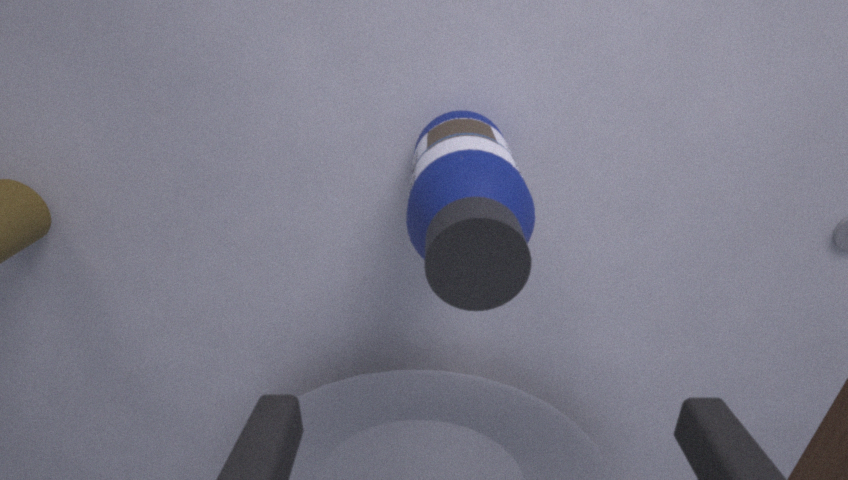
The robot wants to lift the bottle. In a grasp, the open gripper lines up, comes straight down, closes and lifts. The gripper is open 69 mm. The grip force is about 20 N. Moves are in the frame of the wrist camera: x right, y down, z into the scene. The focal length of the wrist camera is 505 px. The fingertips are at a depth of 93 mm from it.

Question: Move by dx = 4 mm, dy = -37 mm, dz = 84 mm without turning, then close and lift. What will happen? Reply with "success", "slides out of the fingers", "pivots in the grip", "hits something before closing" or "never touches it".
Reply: success
